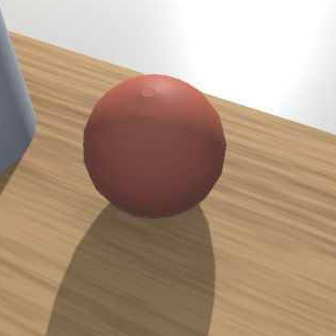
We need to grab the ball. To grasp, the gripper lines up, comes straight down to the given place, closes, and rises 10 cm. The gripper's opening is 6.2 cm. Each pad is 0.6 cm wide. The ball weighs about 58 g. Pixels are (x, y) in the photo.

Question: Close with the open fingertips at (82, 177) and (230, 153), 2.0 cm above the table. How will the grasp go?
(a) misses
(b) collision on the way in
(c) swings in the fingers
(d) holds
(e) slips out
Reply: d
